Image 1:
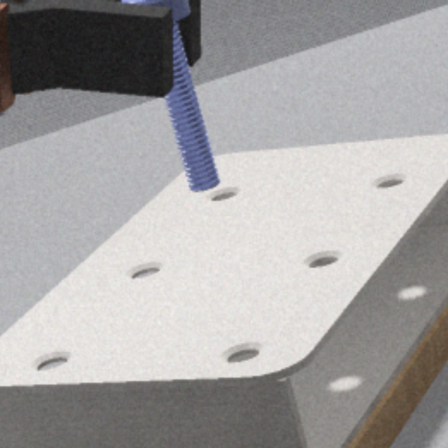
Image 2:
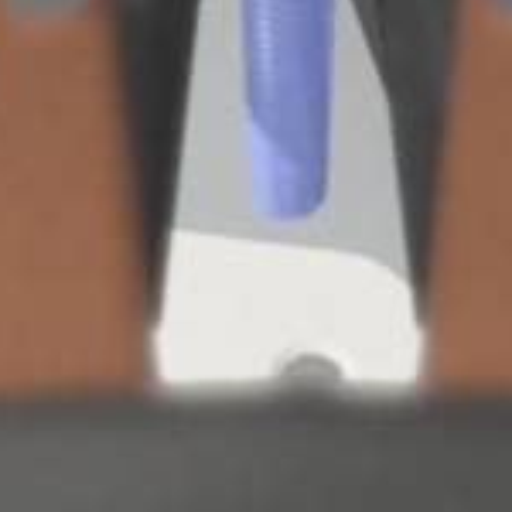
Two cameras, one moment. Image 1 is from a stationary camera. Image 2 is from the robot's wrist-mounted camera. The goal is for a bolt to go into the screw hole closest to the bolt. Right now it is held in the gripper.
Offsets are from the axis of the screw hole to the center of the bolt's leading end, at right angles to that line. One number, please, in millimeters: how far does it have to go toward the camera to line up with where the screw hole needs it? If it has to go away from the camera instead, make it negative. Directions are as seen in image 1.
+2.6 mm
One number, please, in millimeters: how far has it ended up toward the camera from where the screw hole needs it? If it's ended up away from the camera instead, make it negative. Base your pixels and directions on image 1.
-2.6 mm
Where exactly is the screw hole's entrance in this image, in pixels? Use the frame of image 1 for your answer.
(242, 352)
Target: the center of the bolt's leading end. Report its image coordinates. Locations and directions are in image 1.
(205, 186)
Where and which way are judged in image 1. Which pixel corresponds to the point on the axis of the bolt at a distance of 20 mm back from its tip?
(183, 107)
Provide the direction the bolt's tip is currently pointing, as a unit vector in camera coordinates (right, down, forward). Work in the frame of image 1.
[0.20, 0.85, 0.49]
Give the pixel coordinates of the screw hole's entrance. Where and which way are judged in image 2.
(313, 377)
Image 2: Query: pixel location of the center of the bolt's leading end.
(288, 189)
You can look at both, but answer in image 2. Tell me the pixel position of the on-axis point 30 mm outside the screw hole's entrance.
(318, 265)
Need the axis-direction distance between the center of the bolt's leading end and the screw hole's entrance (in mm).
43.6
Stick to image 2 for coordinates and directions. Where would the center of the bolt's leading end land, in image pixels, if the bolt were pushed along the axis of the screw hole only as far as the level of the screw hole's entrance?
(288, 369)
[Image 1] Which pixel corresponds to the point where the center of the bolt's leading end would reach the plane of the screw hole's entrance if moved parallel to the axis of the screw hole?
(249, 346)
